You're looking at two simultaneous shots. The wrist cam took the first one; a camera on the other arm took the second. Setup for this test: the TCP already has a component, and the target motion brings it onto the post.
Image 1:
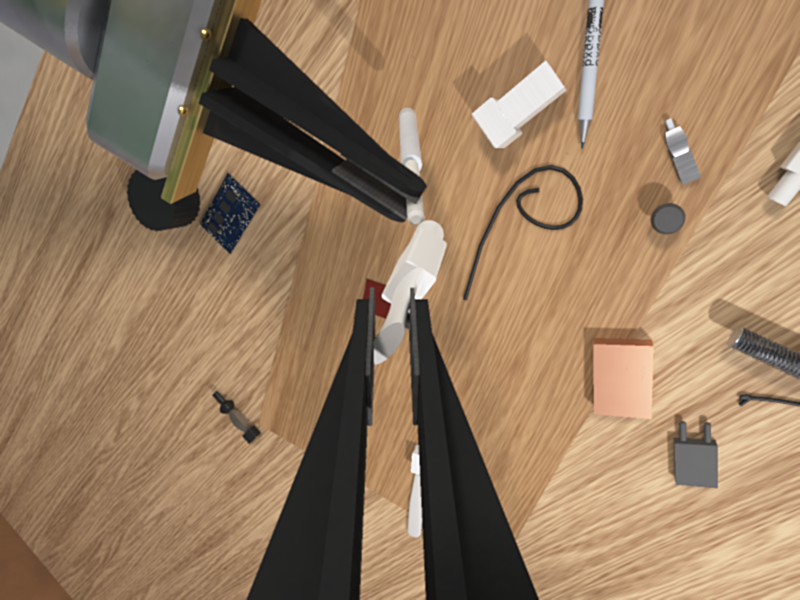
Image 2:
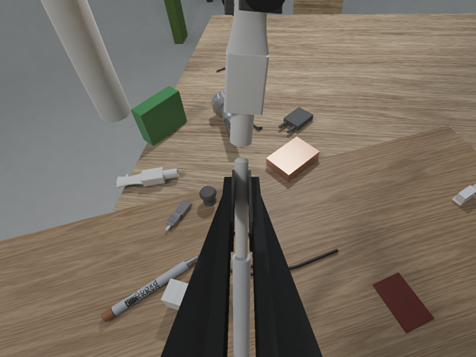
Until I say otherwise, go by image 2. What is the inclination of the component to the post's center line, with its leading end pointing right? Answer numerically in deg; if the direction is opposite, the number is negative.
-4
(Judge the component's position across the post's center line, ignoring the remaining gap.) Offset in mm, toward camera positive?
-6.3 mm
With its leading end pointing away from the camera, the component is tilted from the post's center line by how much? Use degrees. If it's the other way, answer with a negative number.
13
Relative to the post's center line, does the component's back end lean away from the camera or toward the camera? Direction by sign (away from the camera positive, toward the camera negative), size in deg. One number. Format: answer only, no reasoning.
-13
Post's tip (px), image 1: [416, 219]
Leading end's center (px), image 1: [429, 233]
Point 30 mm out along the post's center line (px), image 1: [419, 255]
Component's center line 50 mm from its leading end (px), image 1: [405, 294]
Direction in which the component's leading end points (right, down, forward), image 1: [0.21, -0.55, 0.81]
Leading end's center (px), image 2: [240, 141]
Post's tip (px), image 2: [241, 157]
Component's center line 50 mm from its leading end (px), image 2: [248, 42]
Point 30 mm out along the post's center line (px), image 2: [241, 100]
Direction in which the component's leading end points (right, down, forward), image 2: [-0.07, 0.82, 0.57]
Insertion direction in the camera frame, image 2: [0.00, 0.93, 0.37]
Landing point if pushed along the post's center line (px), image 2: [240, 154]
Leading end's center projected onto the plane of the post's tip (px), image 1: [428, 225]
